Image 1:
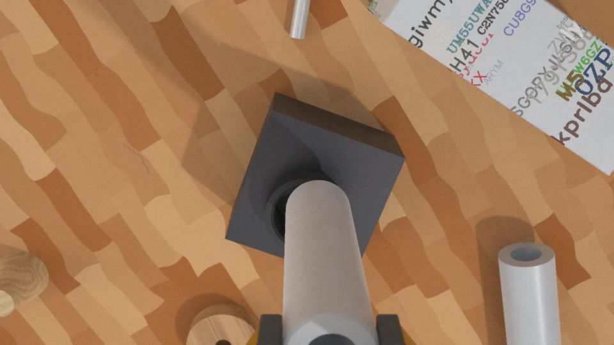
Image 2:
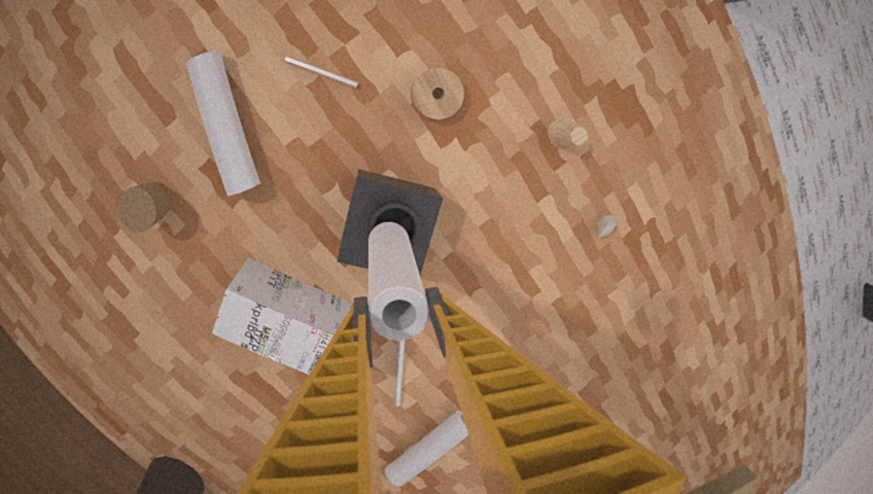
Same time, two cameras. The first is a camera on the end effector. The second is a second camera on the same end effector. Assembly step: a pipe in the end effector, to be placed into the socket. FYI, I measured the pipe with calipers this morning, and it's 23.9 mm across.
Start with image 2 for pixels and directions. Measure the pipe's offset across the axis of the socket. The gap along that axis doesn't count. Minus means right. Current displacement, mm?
5.0 mm
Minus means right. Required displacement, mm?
-5.0 mm
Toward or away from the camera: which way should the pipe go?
Toward the camera
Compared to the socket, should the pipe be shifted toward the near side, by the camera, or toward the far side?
Toward the near side, 5.0 mm.
